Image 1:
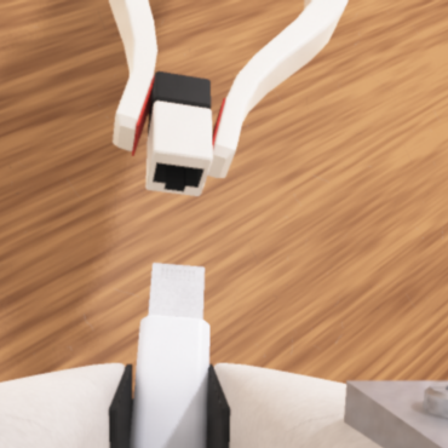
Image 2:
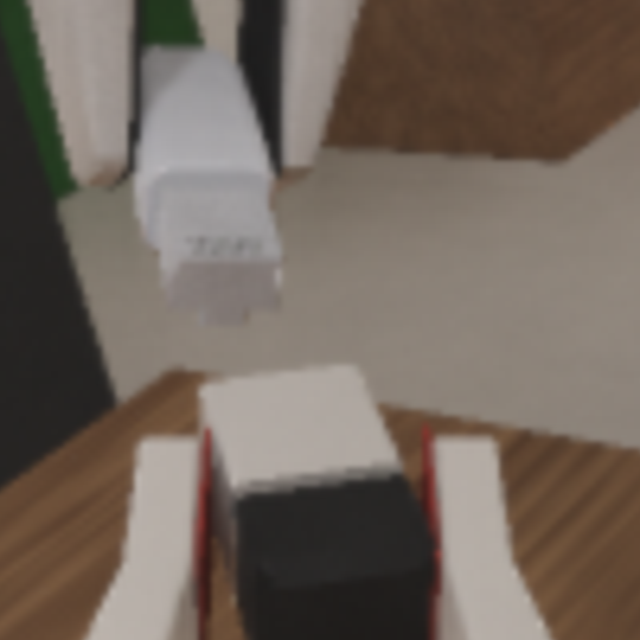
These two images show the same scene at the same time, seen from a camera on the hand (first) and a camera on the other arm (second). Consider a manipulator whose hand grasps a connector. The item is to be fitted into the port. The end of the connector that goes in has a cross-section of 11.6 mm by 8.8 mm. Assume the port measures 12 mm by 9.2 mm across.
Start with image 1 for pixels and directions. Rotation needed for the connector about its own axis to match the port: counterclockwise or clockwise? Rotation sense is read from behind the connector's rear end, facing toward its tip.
Clockwise

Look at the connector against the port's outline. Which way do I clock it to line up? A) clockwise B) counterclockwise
A

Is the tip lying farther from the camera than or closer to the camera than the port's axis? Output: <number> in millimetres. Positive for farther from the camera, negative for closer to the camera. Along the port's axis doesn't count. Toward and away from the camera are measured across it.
-0.1

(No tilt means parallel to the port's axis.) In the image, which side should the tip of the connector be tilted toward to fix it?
Left

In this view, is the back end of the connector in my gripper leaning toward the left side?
Yes

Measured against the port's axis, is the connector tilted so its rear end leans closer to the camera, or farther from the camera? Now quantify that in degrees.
Closer, 4°

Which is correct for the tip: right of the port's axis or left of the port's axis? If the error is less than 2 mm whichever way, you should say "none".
none
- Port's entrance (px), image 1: x=178, y=175
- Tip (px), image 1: x=177, y=273
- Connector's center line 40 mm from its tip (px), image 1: x=167, y=440
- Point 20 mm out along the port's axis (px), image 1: x=177, y=242
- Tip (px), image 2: x=226, y=284
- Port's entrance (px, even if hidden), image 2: x=280, y=434
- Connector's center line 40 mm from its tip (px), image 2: x=186, y=111
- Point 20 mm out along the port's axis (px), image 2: x=241, y=325
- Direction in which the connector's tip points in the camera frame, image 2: [0.14, 0.64, -0.75]
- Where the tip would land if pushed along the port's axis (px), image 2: x=280, y=434
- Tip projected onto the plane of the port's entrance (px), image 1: x=178, y=175
